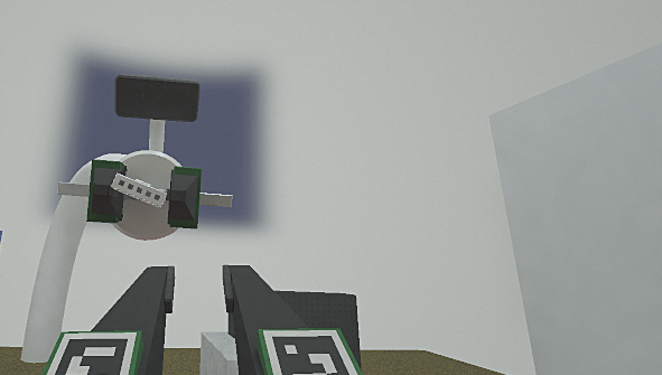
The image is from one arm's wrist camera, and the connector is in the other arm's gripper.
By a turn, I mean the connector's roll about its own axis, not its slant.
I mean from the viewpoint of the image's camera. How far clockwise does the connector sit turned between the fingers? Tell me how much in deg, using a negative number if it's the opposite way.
+18

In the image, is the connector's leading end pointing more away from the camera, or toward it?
Toward

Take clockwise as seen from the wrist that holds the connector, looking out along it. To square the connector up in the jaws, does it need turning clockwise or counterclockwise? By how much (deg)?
Clockwise, 18°

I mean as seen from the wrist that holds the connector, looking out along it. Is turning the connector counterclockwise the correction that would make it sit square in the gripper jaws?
No

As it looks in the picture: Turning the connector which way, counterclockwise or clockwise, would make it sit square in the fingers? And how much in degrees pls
Counterclockwise, 18°
